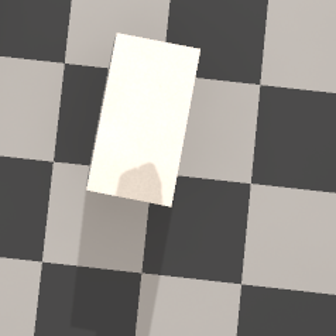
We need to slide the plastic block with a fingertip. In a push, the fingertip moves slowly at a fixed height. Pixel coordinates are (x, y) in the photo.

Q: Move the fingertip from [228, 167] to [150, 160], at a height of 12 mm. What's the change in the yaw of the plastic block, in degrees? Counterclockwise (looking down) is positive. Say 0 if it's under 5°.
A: -30
